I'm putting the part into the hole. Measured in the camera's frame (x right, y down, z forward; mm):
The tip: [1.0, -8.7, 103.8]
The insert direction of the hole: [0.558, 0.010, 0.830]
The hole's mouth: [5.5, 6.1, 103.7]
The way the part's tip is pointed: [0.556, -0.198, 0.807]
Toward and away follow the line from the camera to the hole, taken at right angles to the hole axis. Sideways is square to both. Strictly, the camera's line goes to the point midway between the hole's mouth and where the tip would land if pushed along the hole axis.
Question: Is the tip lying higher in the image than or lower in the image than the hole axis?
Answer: Higher
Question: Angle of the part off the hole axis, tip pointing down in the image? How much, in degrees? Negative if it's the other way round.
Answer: -12
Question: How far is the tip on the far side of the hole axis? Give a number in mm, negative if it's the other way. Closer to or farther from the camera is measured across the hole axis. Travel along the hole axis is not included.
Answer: 4.3
